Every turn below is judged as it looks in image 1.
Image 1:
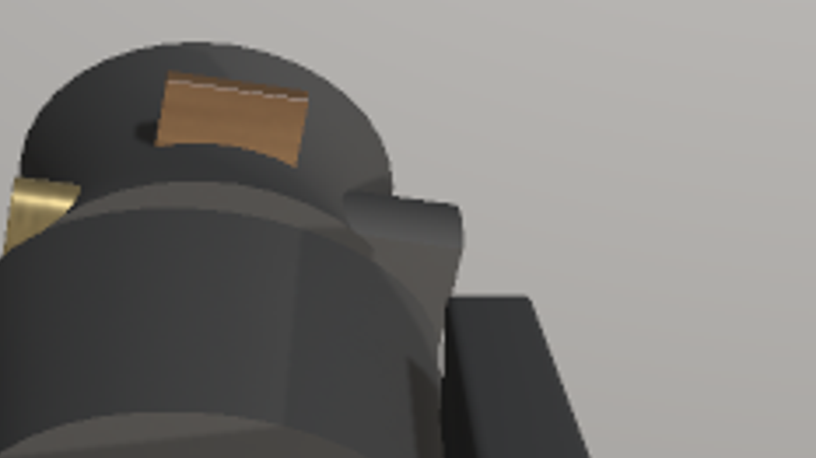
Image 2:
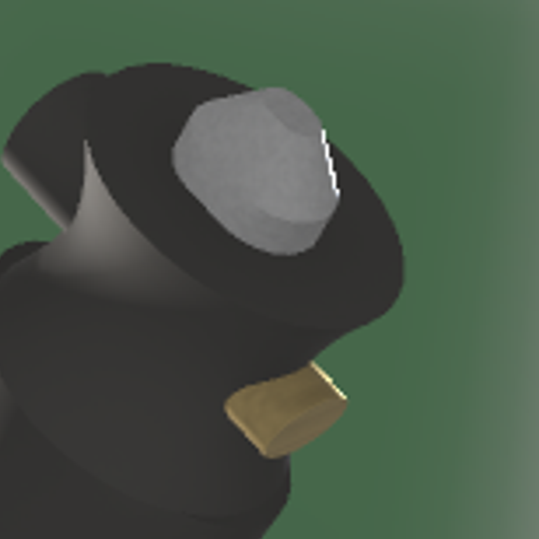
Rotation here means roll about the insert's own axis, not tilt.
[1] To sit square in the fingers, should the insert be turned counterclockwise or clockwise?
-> Counterclockwise
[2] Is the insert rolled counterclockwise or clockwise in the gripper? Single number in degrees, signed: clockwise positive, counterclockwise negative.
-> 9
